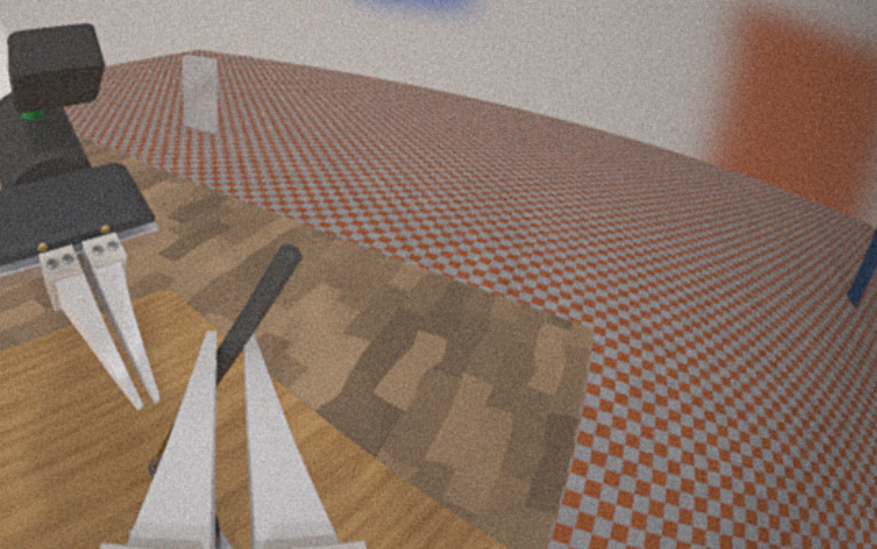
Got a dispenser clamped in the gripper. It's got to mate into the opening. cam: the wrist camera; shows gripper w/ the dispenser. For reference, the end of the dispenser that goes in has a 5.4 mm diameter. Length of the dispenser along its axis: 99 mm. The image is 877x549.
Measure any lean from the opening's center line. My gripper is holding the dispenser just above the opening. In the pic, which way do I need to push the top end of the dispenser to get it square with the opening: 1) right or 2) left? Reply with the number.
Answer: 2

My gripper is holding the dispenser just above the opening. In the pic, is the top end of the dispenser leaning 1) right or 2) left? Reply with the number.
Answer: 1

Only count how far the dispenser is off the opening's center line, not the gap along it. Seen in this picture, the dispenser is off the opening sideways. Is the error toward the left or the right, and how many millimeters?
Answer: Toward the left, 2 mm

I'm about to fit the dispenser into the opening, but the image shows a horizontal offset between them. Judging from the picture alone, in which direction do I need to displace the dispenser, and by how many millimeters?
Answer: Right, 2 mm.

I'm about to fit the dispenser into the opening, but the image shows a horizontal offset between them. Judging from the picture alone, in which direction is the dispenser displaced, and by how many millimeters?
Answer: Left, 2 mm.
